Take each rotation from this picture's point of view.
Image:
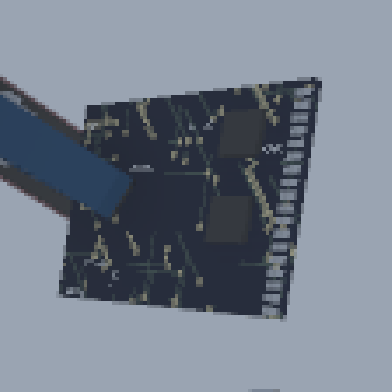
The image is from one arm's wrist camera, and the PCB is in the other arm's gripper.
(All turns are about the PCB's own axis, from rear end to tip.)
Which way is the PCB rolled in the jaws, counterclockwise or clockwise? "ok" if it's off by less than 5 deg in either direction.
Counterclockwise
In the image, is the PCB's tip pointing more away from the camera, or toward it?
Toward
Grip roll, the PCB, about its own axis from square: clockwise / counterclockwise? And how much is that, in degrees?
15 deg counterclockwise
